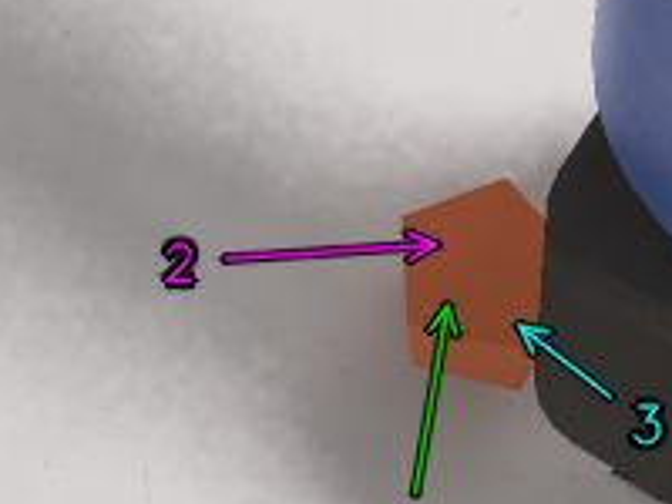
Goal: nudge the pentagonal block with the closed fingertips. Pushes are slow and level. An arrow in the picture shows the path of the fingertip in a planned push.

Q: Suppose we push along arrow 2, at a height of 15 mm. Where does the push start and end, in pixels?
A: From (225, 259) to (435, 244)

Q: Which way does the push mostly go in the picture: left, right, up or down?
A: right

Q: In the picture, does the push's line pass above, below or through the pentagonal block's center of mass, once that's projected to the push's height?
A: Above it

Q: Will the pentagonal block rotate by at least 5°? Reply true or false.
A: true
